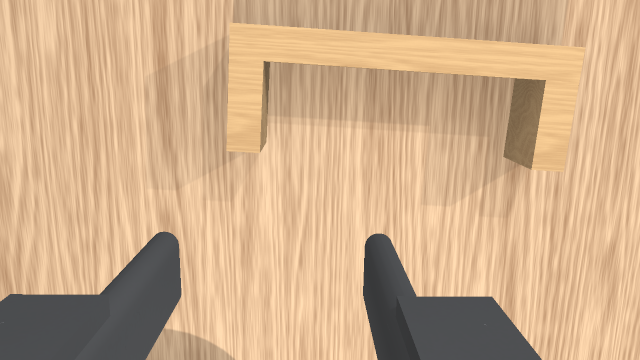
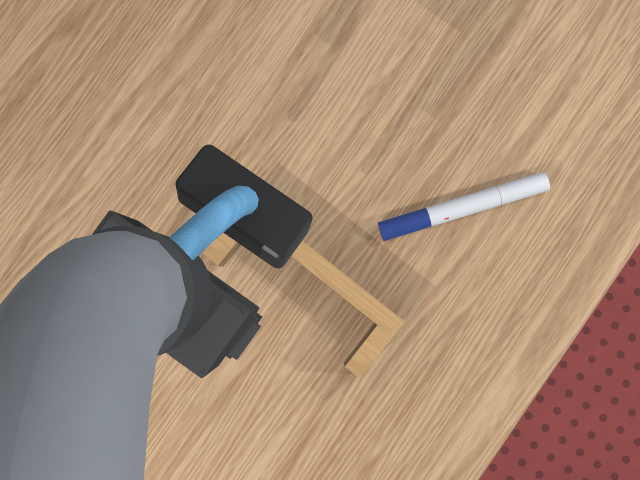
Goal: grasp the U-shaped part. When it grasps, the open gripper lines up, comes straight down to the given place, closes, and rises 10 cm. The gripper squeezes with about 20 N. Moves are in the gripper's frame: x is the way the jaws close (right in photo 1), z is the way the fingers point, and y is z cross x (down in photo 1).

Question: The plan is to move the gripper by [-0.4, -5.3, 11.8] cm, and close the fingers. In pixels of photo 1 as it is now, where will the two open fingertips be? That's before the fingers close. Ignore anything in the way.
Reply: [229, 68] and [333, 69]

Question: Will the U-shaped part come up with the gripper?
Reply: No.
